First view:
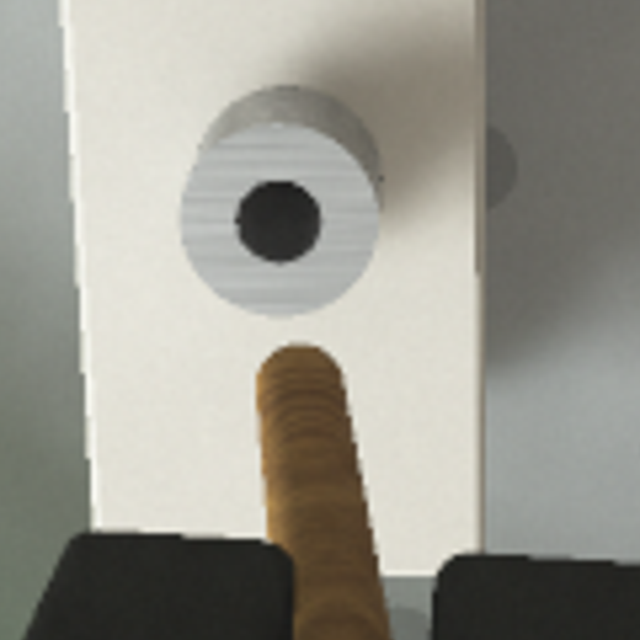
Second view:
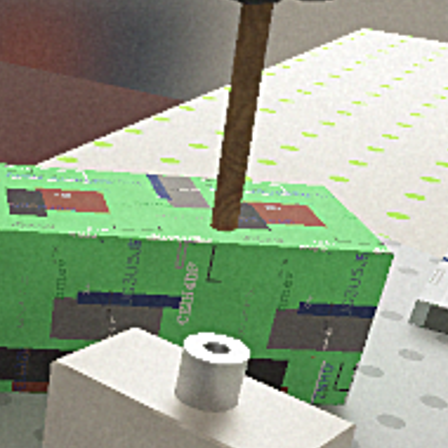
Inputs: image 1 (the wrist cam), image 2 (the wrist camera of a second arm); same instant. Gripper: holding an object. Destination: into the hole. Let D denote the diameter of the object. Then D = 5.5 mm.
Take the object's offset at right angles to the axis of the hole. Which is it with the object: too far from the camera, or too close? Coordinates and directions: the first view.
Too far from the camera, 2.3 mm.

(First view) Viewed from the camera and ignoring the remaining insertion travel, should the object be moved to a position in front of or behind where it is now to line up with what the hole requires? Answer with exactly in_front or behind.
in_front

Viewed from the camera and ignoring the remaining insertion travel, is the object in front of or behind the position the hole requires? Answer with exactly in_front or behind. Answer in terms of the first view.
behind

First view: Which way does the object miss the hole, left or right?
right

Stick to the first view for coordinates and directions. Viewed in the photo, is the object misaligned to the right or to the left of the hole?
Right

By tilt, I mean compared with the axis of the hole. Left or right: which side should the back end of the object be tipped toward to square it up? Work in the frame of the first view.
Left
